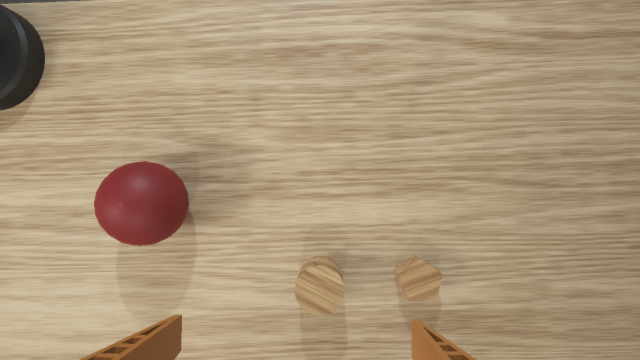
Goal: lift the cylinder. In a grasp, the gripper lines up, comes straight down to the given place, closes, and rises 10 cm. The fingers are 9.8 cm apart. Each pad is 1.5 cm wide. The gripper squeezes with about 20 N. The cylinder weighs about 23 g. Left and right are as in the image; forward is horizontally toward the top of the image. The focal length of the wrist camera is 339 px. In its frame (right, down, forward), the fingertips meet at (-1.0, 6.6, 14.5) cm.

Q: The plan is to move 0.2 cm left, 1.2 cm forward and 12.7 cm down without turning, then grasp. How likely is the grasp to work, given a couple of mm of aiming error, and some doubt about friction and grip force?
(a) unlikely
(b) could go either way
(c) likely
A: a
